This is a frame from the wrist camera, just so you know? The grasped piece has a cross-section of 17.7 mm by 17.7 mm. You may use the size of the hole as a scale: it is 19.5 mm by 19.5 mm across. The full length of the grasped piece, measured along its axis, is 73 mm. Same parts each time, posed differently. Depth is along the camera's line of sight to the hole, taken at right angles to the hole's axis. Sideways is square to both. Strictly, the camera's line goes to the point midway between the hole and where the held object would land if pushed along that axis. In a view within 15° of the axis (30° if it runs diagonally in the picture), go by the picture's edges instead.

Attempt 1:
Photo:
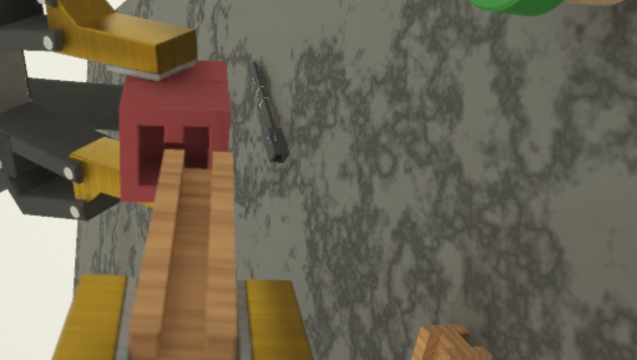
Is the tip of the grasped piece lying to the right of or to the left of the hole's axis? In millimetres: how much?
right, 6.7 mm
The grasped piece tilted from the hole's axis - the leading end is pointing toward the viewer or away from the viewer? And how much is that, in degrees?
away, 6 degrees
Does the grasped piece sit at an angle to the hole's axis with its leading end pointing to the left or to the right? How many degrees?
right, 2 degrees
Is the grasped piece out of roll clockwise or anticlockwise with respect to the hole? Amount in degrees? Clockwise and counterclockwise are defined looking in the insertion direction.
0 degrees

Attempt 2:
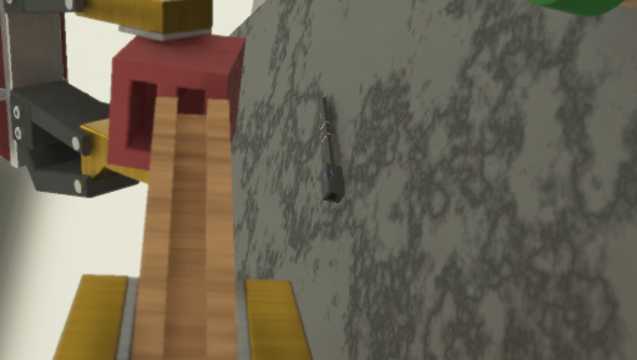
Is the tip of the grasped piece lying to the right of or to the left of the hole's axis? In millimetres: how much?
right, 6.2 mm
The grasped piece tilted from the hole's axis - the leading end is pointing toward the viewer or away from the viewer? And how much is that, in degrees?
toward, 12 degrees
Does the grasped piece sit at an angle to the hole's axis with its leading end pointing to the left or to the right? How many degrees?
left, 18 degrees
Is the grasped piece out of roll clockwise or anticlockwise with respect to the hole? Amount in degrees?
anticlockwise, 1 degree
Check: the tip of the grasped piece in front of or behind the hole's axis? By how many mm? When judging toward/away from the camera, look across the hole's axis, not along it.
in front, 5.0 mm

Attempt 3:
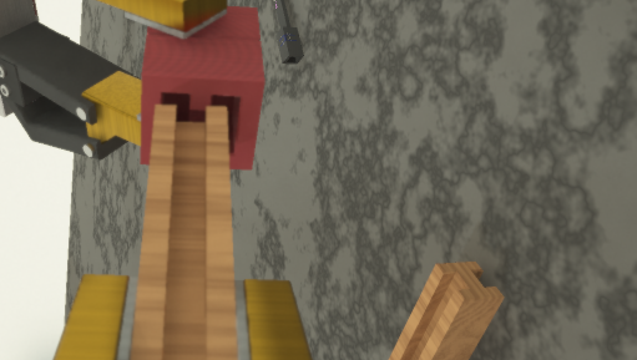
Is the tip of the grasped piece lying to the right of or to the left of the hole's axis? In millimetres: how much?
left, 2.3 mm
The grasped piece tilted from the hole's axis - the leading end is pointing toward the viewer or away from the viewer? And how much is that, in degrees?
away, 3 degrees
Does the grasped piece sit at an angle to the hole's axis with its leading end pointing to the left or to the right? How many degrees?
0 degrees
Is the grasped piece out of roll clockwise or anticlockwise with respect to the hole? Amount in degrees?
anticlockwise, 2 degrees

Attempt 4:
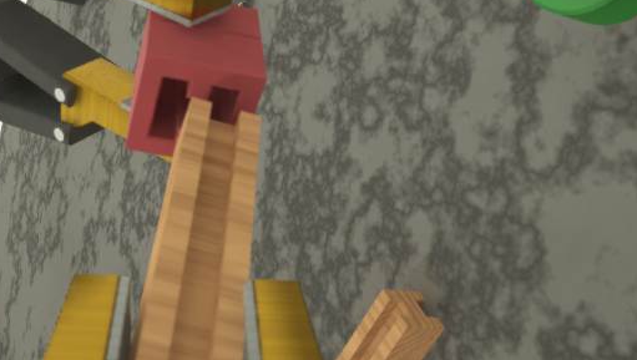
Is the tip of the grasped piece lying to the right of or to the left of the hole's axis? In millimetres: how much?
right, 6.0 mm
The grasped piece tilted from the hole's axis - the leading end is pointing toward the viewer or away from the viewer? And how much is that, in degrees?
0 degrees
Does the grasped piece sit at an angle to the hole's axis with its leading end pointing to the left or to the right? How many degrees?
right, 7 degrees
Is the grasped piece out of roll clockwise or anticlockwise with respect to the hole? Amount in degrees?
clockwise, 2 degrees
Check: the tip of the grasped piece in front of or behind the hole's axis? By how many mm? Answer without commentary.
behind, 2.8 mm

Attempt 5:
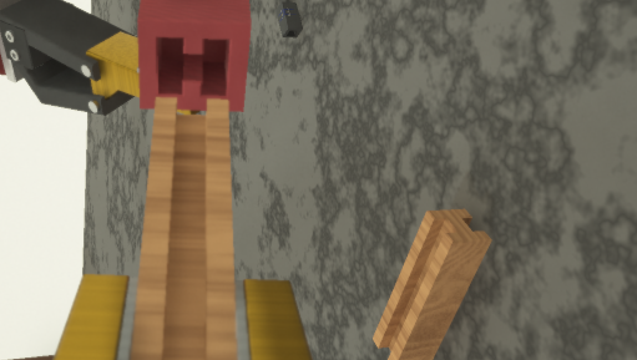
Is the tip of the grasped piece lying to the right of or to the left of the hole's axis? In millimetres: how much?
0.0 mm
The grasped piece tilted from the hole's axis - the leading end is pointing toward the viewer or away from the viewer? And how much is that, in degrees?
0 degrees
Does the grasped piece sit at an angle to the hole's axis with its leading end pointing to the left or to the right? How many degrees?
0 degrees
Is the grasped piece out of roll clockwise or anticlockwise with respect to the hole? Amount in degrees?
0 degrees
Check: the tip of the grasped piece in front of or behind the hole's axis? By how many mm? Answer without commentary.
0.0 mm

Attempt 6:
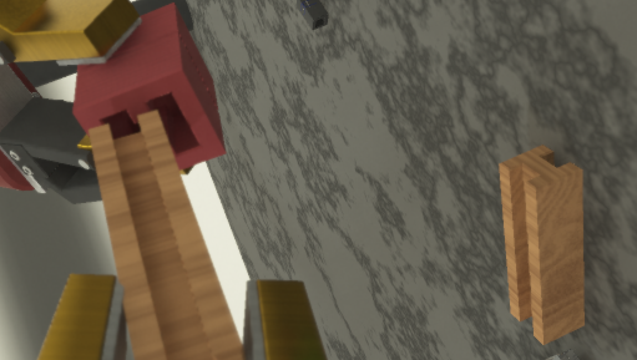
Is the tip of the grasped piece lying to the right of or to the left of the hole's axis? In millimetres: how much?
left, 5.6 mm
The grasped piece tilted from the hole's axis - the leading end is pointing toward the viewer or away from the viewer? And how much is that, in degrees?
away, 4 degrees
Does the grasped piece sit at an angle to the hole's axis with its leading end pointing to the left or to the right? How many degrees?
left, 9 degrees
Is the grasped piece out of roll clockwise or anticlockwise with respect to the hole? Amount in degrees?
clockwise, 13 degrees
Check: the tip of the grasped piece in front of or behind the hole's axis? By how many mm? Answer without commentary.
in front, 0.1 mm

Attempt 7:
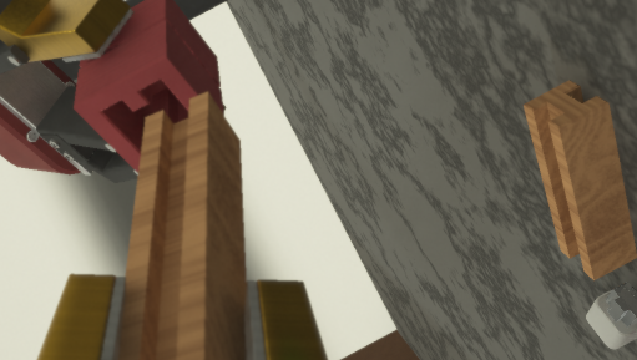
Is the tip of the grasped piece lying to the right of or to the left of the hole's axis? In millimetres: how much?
right, 11.1 mm
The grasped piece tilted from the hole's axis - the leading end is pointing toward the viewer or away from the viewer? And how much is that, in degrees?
away, 2 degrees
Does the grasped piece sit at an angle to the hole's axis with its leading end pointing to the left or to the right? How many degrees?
right, 4 degrees
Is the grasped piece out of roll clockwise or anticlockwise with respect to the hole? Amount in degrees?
clockwise, 4 degrees
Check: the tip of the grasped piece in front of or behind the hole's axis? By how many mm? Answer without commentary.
in front, 8.9 mm
